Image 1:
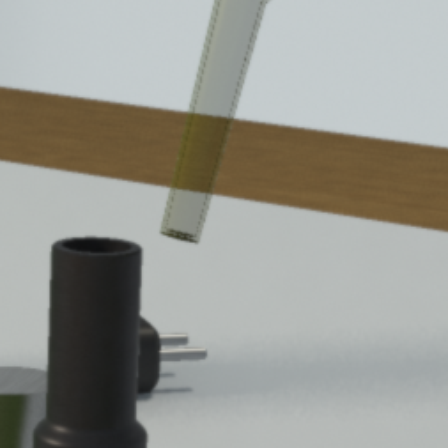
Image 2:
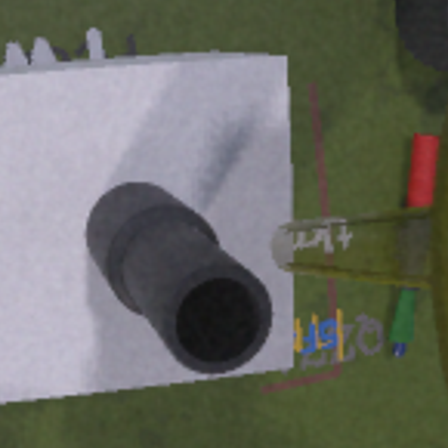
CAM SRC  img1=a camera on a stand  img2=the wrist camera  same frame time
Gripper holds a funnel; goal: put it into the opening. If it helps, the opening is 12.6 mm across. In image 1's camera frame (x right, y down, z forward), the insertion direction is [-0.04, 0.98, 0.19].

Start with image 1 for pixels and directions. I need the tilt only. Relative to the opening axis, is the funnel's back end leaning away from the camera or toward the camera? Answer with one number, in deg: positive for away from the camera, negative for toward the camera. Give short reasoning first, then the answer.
If it were straight, the funnel would be seen about 78° from end-on
It's seen about 84° from end-on
Its back end leans 84 - 78 = 6° away from the camera, so its tip points toward the camera
=> +6
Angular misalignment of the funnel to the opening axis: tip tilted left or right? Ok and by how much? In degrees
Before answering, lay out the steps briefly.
Tip at [179, 237]
30 mm back along its center line: [221, 74]
If it were straight, that would be at [186, 70]
The difference has a component of 35.5 px right
At about 5.66 px/mm, that's 35.5 / 5.66 = 6.3 mm
Its back end leans asin(6.3 / 30) = 12° that way, so its tip points left
=> left, 12°
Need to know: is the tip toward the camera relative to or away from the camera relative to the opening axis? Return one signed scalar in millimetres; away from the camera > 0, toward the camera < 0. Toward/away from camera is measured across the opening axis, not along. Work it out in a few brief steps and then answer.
Image 1: tip at [179, 237], opening at [97, 245]
Image 2: tip at [294, 247], opening at [218, 321]
Let g be the gap along the axis, d the offset away from image 1's camera, and s the offset to the right in image 1
s ≈ 14.6 mm
In image 1 it looks 2.0 mm out along the axis: 0.98 g + 0.21 d = 2.0
In image 2 it looks -0.2 mm out along the axis: 0.4 g - 0.9 d - 0.15 s = -0.2
Solving: g = 2.3 mm, d = -1.2 mm
=> -1.2
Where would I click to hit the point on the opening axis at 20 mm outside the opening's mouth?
[100, 135]
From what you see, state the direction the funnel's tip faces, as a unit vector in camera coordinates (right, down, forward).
[-0.25, 0.96, 0.10]
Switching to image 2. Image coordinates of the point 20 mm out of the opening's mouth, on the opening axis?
[263, 369]
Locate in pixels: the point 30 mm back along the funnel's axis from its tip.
[405, 247]
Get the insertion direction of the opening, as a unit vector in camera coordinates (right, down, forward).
[-0.09, -0.22, 0.97]
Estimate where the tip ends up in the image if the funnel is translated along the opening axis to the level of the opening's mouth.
[288, 243]
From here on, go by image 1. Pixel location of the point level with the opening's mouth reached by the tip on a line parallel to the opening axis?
[178, 250]
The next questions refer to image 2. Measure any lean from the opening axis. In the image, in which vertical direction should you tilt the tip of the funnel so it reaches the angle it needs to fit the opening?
Up
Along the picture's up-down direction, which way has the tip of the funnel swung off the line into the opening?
Downward
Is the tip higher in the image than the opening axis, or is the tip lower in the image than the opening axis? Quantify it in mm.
higher, 10.9 mm
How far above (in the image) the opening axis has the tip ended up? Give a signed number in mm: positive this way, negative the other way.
+10.9
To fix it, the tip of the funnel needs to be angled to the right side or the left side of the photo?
It needs to be angled to the right side.
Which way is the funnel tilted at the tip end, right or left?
Left
